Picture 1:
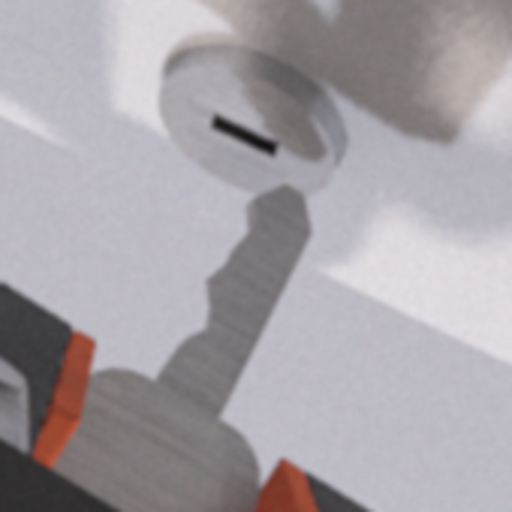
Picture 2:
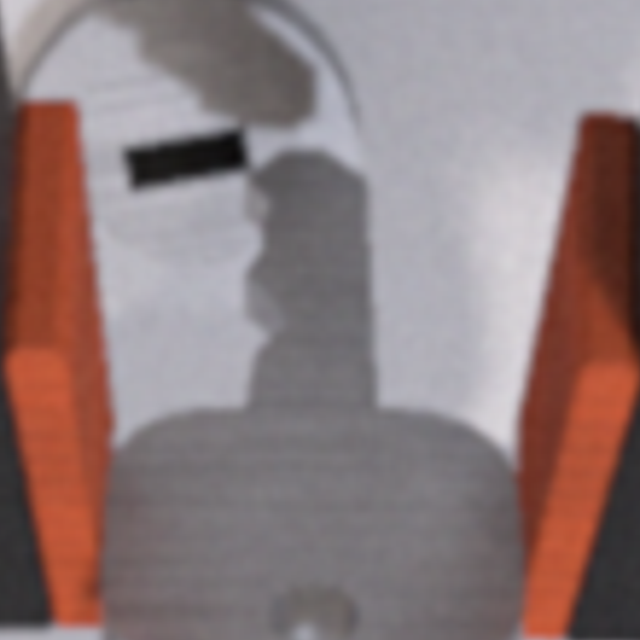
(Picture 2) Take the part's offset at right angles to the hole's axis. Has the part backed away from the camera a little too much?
No
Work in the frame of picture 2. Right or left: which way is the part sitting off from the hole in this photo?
right
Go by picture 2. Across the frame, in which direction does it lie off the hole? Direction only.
right
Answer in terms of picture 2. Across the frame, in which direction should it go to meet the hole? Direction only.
left
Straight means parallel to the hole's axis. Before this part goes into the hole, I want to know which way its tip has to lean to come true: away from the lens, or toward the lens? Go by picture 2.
Away from the lens
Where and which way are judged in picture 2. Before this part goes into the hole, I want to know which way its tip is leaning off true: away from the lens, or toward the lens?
Toward the lens
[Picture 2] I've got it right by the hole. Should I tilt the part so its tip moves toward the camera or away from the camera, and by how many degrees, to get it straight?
Tip away from the camera, 5°
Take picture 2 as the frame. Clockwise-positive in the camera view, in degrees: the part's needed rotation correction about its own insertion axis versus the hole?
-12°
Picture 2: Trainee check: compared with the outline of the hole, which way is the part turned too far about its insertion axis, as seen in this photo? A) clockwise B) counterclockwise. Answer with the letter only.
A
